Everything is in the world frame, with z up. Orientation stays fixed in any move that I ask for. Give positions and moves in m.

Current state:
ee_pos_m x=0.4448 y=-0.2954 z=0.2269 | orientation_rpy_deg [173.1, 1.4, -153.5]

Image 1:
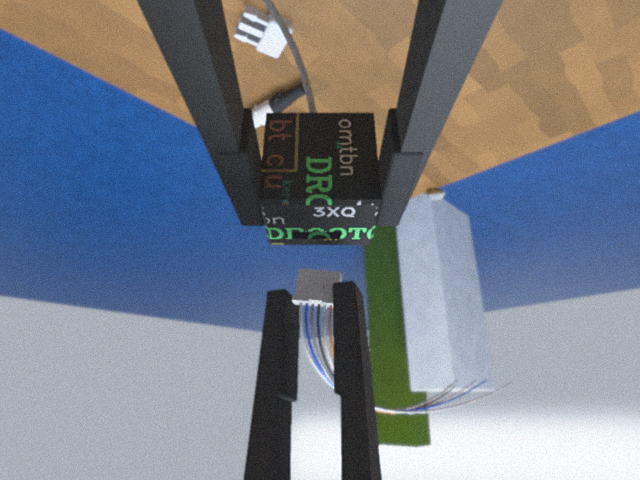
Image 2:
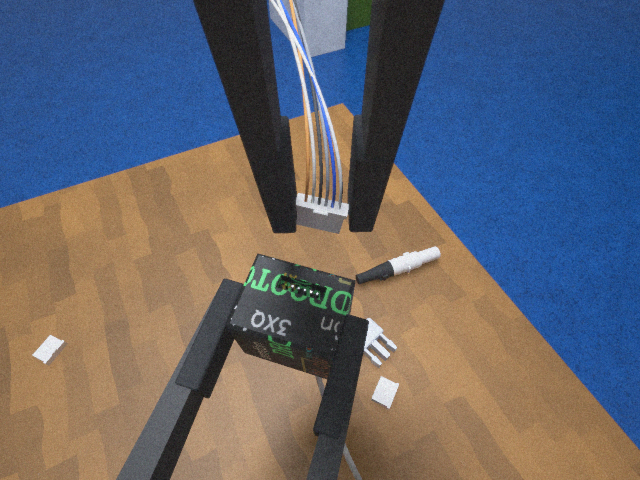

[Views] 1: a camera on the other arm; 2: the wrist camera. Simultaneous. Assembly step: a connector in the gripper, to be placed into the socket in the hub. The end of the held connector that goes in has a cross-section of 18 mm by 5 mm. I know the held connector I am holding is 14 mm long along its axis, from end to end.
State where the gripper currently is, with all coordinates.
x=0.4448 y=-0.2954 z=0.2269
